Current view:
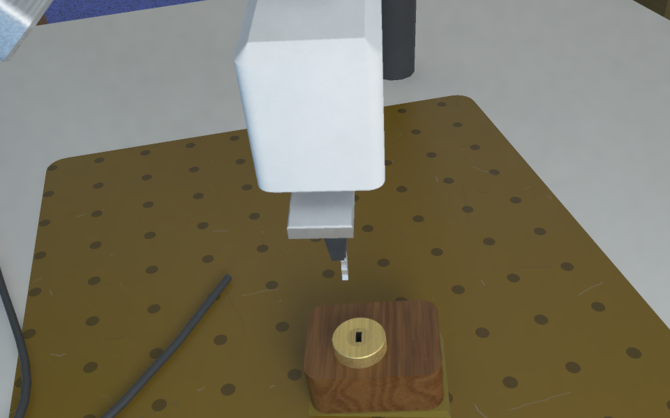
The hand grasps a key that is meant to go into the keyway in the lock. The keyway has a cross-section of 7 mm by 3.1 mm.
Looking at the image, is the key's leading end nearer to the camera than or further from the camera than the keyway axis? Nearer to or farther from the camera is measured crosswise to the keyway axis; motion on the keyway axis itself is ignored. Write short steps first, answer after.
Tip at [345, 278], keyway at [358, 337]
Gap along the axis ≈ 34.7 mm
Pushed straight in, it lands at [353, 326]
Its miss has a component of 11.0 px further from the camera
Scale that way ≈ 1.43 px/mm
Offset = 11.0 / 1.43 = 7.7 mm
=> further
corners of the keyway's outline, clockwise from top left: [355, 332], [361, 331], [361, 342], [355, 342]
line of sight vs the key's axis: 40 deg
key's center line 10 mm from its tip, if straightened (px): [343, 263]
